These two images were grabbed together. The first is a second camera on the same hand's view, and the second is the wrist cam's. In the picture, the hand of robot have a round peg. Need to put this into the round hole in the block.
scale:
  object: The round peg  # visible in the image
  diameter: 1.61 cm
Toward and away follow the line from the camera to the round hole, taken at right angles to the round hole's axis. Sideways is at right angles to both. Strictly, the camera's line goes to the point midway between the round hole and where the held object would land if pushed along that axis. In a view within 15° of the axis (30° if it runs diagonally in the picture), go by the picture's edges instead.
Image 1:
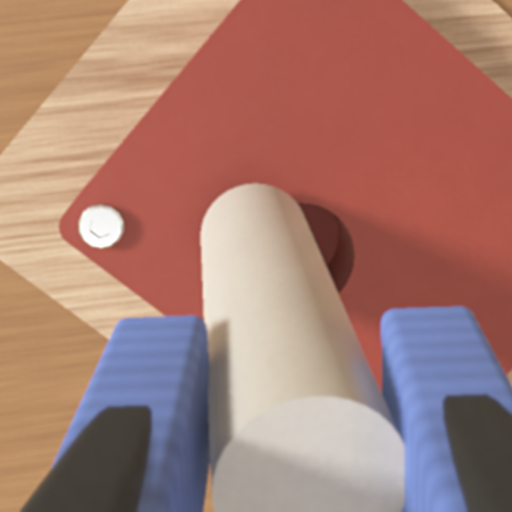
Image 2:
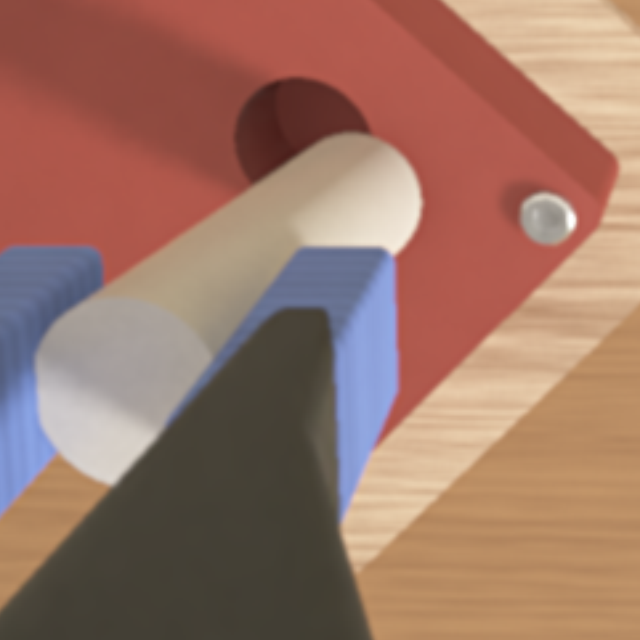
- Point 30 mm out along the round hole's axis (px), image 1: [335, 330]
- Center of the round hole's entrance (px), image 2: [303, 146]
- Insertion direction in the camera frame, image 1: [-0.12, -0.11, 0.99]
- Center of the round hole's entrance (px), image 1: [299, 257]
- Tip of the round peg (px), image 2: [355, 198]
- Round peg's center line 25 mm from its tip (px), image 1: [271, 310]
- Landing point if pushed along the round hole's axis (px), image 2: [363, 188]
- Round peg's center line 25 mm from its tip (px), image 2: [274, 267]
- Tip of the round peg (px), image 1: [254, 234]
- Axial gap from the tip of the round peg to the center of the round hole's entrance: 3.3 mm
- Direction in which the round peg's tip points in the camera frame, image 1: [-0.12, -0.23, 0.97]
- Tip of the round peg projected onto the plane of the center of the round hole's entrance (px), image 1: [252, 228]
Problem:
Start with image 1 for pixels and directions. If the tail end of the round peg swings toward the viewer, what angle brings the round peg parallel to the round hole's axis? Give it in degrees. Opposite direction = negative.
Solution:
6
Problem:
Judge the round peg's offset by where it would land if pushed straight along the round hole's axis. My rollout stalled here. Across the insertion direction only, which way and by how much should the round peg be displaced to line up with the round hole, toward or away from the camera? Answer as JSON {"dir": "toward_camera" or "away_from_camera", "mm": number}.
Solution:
{"dir": "away_from_camera", "mm": 7.3}
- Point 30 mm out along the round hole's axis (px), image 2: [195, 250]
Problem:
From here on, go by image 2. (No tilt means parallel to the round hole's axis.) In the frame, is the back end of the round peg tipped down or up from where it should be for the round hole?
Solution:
up
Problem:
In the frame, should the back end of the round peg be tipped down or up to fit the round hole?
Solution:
down
